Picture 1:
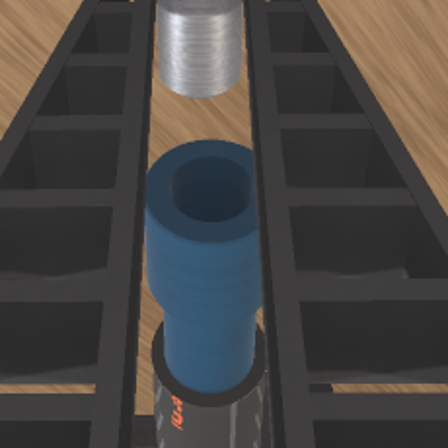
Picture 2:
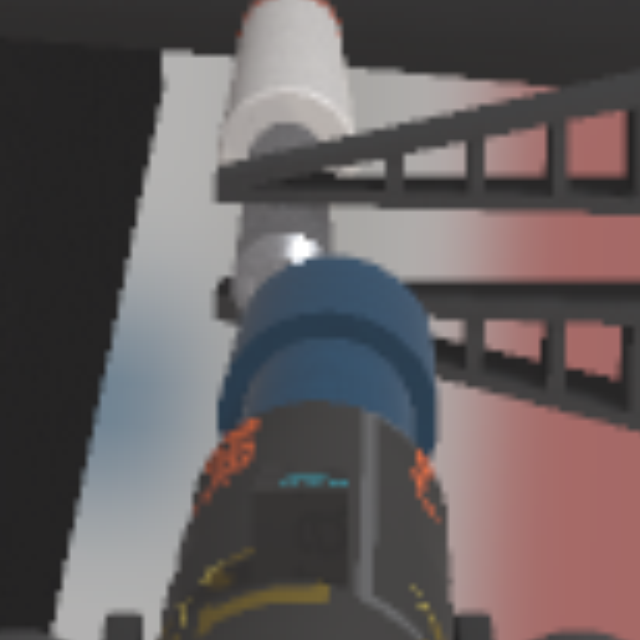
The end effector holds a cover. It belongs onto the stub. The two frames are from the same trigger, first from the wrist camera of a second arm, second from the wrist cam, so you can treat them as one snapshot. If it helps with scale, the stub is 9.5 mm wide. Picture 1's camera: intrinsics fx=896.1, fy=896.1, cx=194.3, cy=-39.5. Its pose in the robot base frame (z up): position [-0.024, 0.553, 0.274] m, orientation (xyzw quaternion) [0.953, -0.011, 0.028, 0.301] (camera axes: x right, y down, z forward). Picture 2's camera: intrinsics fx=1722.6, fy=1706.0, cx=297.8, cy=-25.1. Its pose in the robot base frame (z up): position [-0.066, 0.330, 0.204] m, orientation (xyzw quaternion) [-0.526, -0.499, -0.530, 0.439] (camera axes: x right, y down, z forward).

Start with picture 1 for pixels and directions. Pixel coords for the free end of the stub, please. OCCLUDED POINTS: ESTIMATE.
(200, 82)
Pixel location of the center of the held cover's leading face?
(211, 187)
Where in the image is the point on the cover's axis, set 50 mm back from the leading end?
(208, 412)
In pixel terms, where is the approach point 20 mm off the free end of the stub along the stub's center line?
(200, 204)
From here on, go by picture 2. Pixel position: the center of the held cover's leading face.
(334, 349)
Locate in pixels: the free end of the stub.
(283, 289)
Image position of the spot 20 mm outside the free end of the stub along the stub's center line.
(281, 365)
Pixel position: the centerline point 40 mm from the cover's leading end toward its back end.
(314, 567)
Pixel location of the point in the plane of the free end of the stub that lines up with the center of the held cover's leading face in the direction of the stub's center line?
(331, 303)
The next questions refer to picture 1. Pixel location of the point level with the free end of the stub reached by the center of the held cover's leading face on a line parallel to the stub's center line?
(211, 107)
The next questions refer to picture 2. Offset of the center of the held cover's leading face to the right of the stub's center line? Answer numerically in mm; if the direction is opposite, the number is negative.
4
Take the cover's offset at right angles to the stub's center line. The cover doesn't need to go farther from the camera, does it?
No, it doesn't.
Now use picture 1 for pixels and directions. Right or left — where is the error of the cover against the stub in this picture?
Right
